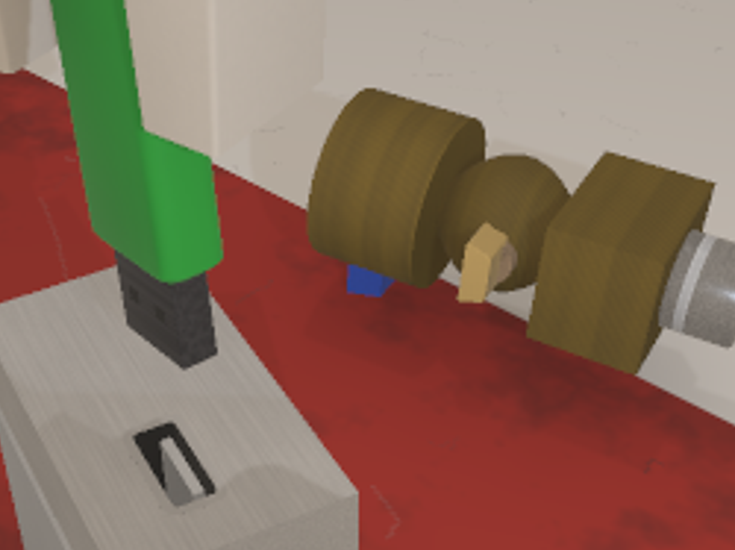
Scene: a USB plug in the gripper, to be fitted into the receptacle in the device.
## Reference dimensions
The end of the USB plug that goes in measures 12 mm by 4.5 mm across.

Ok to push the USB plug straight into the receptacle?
No. Swing the USB plug's back end 7 degrees to the near side, pivoting on its tip. Twist it 10 degrees clockwise, as seen from its back end. Shift the USB plug 1 mm left and 6 mm to the near side. Then guide it straight in.
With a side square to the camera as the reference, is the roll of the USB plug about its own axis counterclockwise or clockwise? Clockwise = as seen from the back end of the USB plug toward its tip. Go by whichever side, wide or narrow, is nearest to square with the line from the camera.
counterclockwise
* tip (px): (171, 340)
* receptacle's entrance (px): (173, 463)
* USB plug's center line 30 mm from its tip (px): (131, 88)
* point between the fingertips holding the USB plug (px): (129, 64)
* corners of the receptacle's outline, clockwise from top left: (130, 435), (173, 420), (218, 492), (174, 508)
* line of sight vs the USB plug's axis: 57 degrees
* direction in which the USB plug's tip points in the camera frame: [0.11, 0.84, 0.53]
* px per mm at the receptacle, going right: 9.0
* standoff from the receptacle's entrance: 12 mm
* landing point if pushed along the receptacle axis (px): (181, 423)
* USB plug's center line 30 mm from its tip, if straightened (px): (144, 103)
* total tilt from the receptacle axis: 7 degrees
